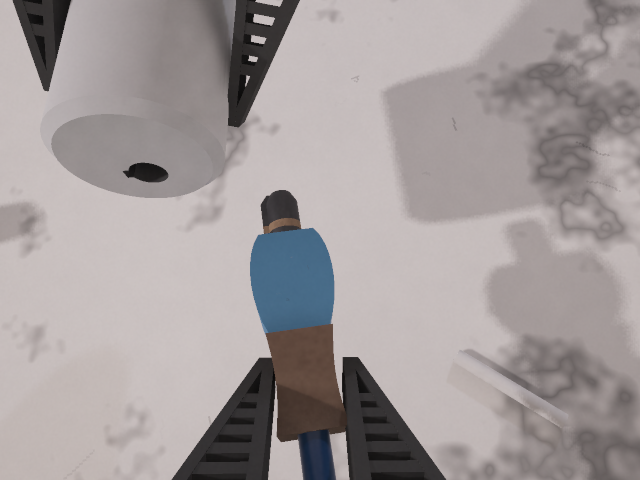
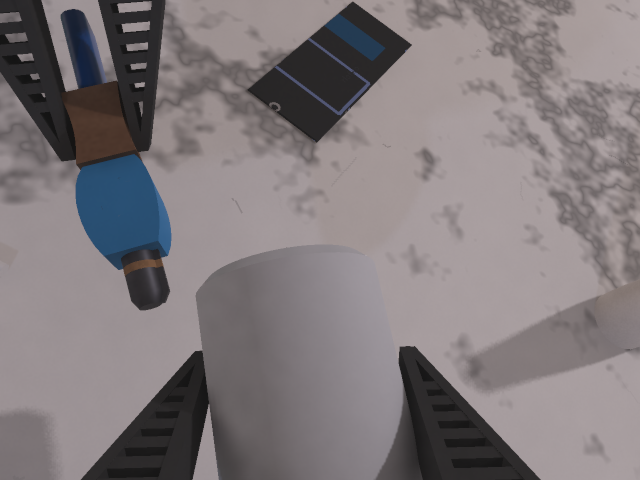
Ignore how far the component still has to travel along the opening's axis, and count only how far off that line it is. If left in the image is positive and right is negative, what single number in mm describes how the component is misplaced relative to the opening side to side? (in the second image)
+27.5 mm
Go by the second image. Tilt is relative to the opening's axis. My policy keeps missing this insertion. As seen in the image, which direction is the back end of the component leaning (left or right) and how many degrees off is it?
Left, 8 degrees
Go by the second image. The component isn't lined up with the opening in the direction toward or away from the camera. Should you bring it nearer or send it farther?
Nearer
